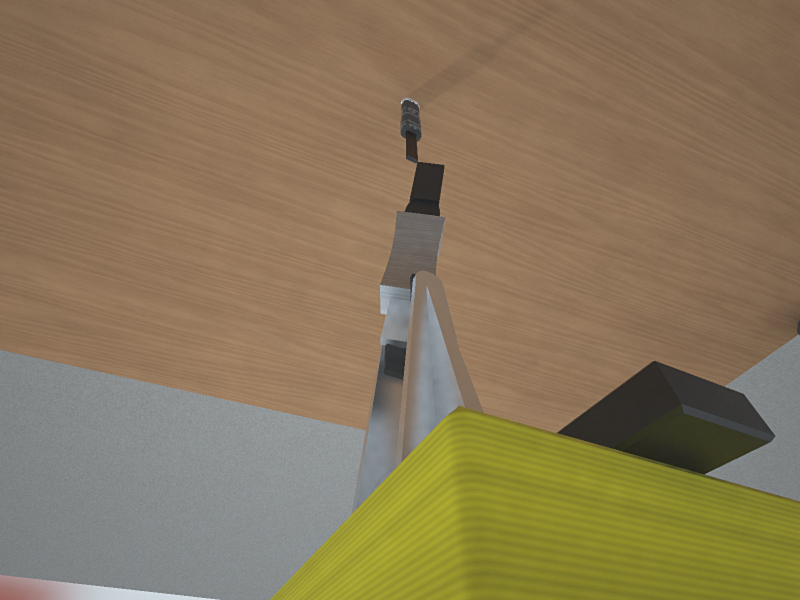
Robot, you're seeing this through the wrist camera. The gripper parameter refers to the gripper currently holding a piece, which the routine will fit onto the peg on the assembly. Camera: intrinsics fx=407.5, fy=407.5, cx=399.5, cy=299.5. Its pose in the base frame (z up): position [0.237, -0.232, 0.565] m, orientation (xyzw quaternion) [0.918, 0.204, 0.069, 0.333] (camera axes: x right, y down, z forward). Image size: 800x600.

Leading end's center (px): (430, 170)
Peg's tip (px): (412, 159)
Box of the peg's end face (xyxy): [405, 155, 418, 163]
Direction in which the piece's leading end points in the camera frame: [0.16, -0.82, 0.55]
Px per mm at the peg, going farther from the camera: 2.0
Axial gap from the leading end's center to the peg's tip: 23.7 mm
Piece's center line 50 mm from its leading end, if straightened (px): (437, 227)
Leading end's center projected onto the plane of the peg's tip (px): (428, 150)
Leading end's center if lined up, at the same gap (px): (412, 179)
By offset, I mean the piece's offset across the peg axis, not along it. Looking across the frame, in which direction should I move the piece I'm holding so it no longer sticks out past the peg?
To the left.
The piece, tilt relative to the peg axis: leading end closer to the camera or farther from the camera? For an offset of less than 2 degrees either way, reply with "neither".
Closer
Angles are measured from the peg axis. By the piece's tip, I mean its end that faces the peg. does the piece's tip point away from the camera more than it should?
no
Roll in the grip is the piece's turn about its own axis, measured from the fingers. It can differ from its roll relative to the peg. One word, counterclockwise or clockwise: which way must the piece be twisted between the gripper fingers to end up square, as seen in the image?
clockwise
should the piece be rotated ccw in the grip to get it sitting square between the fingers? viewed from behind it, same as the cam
no
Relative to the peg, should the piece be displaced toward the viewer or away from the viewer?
Away from the viewer
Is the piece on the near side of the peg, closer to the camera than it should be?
Yes
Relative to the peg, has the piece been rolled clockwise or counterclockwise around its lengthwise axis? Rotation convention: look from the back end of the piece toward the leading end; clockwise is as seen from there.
Counterclockwise
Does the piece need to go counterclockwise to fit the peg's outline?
No
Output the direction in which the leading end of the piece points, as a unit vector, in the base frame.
[0.02, 0.31, -0.95]
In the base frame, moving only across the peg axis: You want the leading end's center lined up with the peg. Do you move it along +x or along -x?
-x
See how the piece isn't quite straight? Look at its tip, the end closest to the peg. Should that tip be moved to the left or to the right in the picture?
Left
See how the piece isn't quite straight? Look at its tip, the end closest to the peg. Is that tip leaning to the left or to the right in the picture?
Right
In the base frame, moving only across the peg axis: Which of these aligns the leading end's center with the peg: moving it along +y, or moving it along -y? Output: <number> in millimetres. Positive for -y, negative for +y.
7.2
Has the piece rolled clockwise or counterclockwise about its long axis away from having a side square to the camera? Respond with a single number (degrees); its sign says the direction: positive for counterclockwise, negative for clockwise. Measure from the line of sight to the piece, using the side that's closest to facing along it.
3
